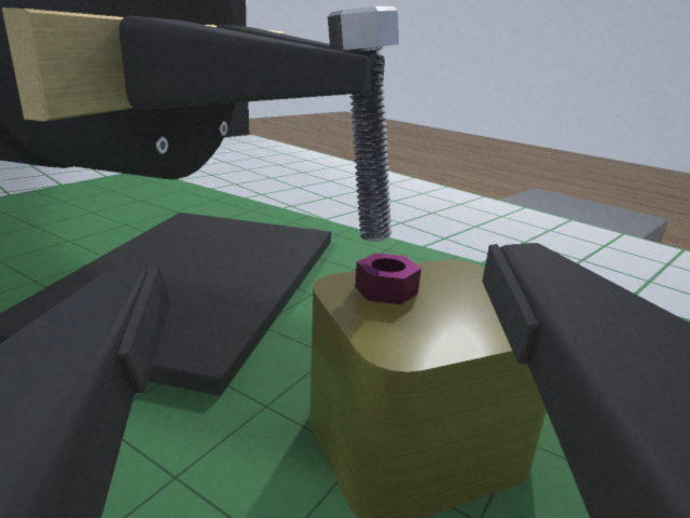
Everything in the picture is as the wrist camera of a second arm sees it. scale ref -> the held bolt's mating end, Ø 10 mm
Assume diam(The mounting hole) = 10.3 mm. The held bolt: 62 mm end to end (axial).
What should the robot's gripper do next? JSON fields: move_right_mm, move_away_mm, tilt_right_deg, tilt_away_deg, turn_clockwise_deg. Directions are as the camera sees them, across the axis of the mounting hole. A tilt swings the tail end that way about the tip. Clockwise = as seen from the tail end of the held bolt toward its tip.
{"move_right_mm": 4.6, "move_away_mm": -4.4, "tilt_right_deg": 7, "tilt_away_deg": 1, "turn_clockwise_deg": 0}
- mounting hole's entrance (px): [388, 264]
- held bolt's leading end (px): [375, 236]
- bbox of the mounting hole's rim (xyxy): [371, 258, 405, 272]
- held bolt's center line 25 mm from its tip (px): [370, 153]
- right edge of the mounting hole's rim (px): [405, 266]
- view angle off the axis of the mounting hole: 66 degrees
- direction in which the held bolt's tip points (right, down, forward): [0.08, 0.91, 0.40]
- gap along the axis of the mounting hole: 7 mm
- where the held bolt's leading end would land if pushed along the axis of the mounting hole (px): [374, 257]
